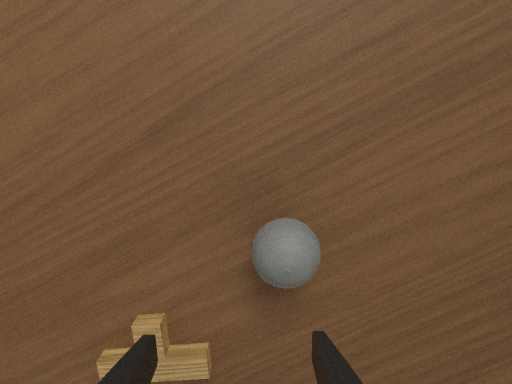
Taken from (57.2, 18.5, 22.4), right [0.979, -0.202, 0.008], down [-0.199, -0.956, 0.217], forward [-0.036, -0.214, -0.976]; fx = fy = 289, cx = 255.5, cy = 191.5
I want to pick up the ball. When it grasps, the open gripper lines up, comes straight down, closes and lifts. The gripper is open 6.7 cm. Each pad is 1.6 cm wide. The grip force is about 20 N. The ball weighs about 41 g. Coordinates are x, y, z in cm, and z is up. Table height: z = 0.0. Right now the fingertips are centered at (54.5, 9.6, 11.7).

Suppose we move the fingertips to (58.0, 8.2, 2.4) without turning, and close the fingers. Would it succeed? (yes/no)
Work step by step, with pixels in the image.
Open fingertips: (247, 263) and (336, 262)
Their height above the table: 2.4 cm
Way in: clear.
The fingers overlap it by 2.7 cm from their tips.
Width at the pads: 5.0 cm
Once gripped, the pads press on it about 10° from head-on.
Weight: about 41 g
Center of mass: (285, 252), 0.9 cm horizontally from the middle of where it's gripped
The pads can hold that.
Answer: yes

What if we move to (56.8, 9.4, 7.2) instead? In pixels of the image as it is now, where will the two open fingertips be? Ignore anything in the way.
(220, 286) and (336, 284)
